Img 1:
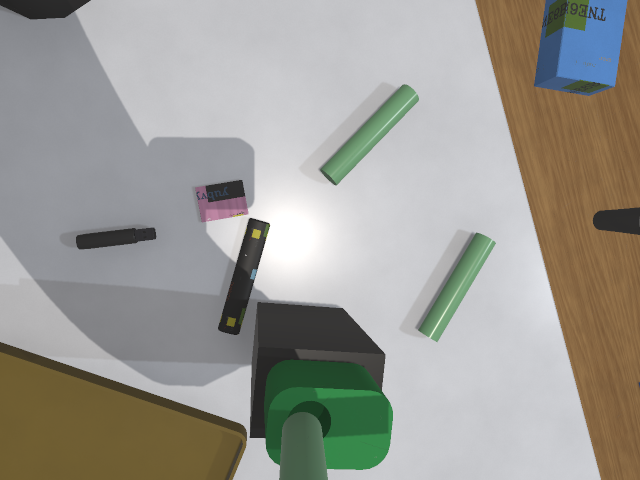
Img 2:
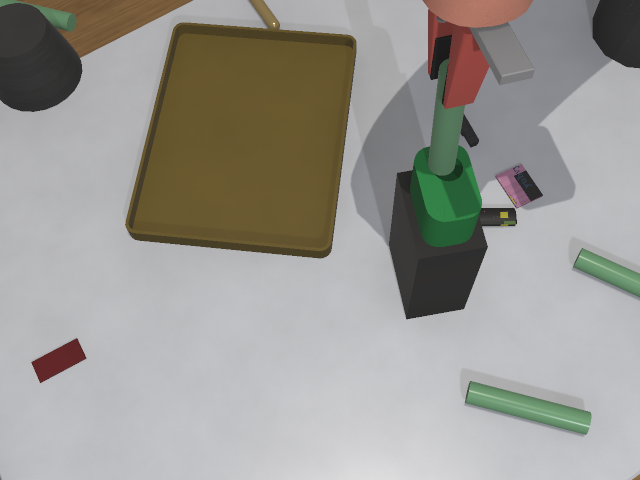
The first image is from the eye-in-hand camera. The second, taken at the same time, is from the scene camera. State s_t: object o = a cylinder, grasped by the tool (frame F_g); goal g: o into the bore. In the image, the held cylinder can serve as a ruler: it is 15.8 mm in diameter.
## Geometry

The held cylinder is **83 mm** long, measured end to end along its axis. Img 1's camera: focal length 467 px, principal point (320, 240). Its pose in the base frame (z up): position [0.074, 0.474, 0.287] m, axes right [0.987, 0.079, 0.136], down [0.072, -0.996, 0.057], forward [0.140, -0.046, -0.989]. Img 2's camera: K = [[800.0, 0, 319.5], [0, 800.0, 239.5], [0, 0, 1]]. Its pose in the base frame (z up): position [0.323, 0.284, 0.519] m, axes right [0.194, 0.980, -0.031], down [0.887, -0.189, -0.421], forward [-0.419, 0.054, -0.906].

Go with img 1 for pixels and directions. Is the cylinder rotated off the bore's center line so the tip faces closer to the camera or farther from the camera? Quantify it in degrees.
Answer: Farther, 1.2°
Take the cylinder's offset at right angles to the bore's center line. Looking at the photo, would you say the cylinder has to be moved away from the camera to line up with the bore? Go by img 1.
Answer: No
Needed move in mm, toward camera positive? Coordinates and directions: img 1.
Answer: 2.3 mm
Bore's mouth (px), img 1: (309, 422)
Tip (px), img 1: (302, 431)
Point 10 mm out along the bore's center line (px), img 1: (312, 434)
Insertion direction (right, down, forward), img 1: [-0.14, -0.06, 0.99]
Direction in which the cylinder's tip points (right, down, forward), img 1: [-0.05, -0.05, 1.00]
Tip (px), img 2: (441, 164)
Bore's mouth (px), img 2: (447, 168)
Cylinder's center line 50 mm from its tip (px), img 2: (449, 111)
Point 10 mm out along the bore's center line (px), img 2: (449, 159)
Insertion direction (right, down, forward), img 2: [0.03, 0.42, 0.91]
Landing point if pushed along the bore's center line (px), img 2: (441, 165)
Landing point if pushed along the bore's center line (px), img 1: (301, 430)
